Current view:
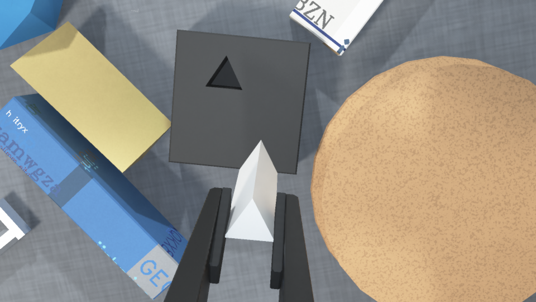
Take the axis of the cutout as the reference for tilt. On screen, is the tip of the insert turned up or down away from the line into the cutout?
up
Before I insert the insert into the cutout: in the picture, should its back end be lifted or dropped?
Lifted
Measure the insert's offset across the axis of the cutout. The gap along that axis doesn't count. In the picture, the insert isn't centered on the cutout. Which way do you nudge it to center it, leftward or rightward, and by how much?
Leftward, 14.1 mm
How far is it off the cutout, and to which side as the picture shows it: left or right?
14.1 mm to the right
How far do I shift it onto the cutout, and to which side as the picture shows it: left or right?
14.1 mm to the left
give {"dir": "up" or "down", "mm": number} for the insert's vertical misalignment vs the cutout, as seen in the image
{"dir": "down", "mm": 26.3}
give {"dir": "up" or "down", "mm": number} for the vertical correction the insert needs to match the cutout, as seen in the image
{"dir": "up", "mm": 26.3}
